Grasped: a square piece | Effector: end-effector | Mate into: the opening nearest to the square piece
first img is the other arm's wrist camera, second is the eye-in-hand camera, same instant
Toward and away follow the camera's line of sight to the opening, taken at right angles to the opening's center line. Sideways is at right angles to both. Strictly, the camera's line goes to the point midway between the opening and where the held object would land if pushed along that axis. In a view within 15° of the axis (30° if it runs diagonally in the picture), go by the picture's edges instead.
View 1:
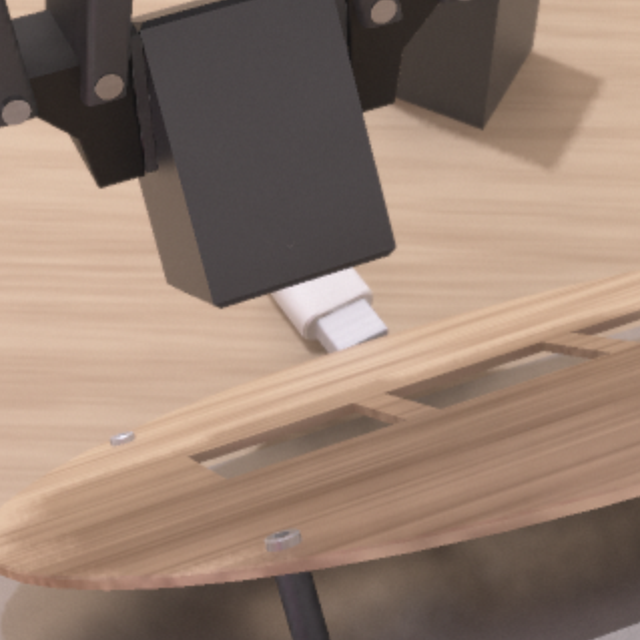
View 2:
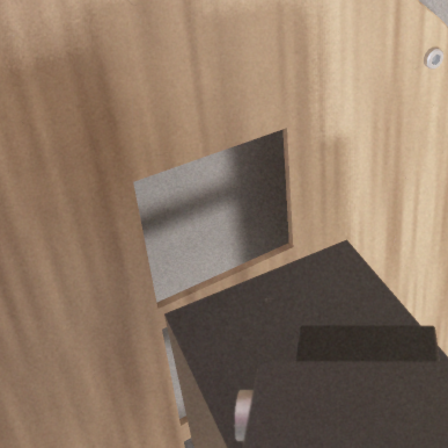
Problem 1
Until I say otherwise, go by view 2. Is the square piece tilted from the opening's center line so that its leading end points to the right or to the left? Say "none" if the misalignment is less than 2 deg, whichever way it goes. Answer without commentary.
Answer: Right
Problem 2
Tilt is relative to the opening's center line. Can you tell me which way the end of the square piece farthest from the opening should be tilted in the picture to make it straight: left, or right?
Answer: Right
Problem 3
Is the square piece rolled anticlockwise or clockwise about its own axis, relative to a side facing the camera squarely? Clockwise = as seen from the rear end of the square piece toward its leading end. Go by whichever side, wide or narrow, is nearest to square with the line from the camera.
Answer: Clockwise
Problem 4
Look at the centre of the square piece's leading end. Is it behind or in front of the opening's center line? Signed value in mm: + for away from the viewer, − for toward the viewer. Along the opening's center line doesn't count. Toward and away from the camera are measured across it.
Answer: 1.3
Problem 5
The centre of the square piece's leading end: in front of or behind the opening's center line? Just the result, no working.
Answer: Behind
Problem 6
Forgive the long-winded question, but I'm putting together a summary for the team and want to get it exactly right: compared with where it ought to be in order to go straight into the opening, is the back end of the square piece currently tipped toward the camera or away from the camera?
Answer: Toward
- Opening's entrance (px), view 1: x=293, y=438
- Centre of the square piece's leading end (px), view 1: x=279, y=272
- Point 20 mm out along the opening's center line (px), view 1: x=262, y=328
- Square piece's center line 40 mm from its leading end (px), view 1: x=219, y=43
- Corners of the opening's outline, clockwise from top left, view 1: x=187, y=456, x=353, y=402, x=407, y=420, x=227, y=479
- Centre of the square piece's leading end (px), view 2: x=265, y=337
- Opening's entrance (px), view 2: x=222, y=218
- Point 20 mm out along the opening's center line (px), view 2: x=270, y=275
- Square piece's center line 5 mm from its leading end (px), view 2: x=278, y=357
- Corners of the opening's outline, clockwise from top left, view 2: x=133, y=182, x=287, y=127, x=293, y=247, x=158, y=308
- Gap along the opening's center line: 29.1 mm
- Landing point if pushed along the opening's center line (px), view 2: x=195, y=245
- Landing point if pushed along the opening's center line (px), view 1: x=325, y=435
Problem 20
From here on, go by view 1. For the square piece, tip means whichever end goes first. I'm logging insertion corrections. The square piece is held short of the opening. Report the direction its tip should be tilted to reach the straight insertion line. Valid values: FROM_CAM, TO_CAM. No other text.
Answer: TO_CAM
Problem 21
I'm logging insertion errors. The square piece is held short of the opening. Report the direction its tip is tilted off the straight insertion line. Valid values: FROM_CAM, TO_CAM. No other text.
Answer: FROM_CAM
